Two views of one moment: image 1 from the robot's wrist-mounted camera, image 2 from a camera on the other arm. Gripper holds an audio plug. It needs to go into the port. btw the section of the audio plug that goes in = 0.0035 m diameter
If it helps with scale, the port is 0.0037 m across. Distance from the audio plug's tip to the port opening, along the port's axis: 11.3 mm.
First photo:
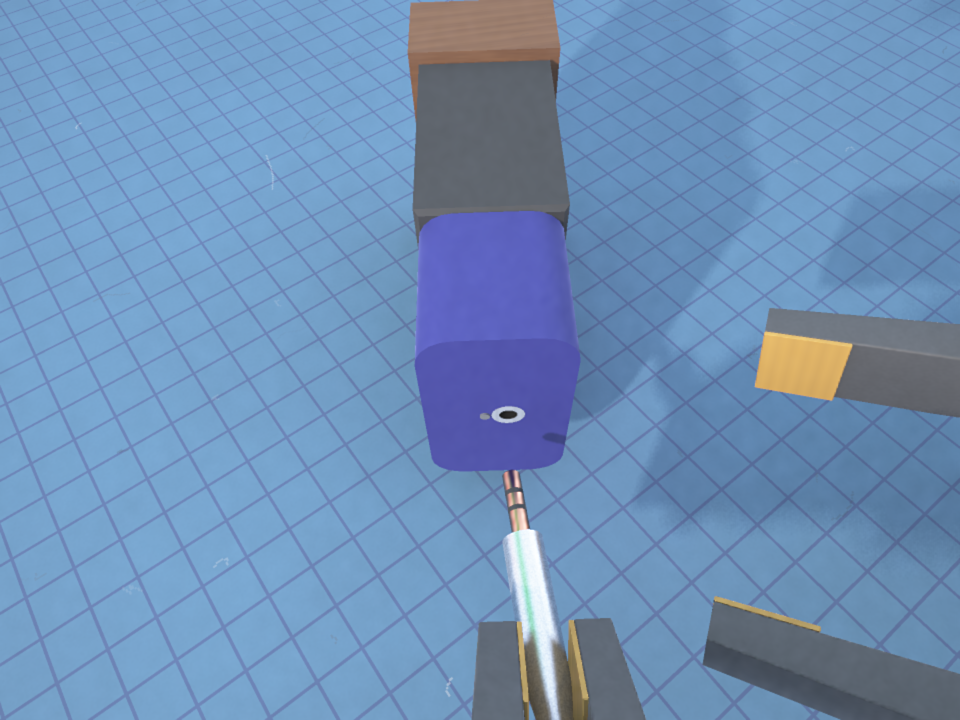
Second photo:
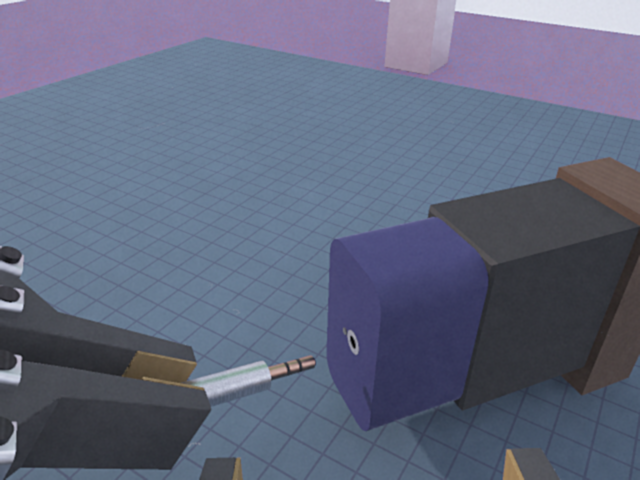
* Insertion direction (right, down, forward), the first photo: [-0.03, -0.83, 0.55]
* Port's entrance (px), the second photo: (353, 342)
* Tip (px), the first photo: (510, 473)
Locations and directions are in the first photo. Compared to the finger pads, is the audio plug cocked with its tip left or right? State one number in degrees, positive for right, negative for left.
-5.9
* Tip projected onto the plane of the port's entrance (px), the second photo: (352, 349)
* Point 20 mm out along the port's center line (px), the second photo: (282, 362)
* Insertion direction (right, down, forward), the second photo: [0.92, -0.20, 0.33]
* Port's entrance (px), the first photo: (508, 414)
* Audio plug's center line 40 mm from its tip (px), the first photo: (550, 693)
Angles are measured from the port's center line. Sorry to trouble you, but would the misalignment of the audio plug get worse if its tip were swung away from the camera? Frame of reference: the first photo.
Yes
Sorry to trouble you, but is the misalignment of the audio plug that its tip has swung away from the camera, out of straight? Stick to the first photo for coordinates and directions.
Yes
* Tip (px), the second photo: (313, 361)
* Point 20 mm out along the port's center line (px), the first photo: (513, 510)
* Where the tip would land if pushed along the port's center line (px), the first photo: (507, 421)
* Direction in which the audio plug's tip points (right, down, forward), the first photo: [-0.12, -0.75, 0.65]
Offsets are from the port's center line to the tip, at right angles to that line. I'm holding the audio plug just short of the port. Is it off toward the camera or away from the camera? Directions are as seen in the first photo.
It's off away from the camera.
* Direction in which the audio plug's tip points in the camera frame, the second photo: [0.87, -0.14, 0.48]
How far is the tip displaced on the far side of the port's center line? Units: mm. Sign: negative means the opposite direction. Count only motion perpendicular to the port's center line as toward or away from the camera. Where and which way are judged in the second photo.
2
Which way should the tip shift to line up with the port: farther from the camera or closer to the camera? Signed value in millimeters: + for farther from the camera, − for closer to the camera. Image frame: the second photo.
-2
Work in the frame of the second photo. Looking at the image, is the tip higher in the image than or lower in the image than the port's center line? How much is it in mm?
Lower, 2 mm
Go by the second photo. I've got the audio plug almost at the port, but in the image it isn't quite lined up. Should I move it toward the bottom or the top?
top
